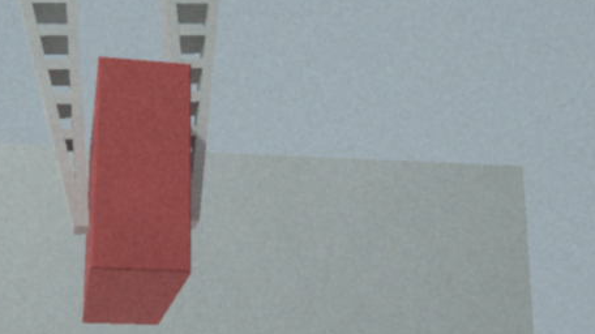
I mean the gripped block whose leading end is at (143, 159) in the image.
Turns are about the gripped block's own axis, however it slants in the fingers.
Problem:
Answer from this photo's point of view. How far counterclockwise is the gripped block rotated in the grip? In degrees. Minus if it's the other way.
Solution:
-5
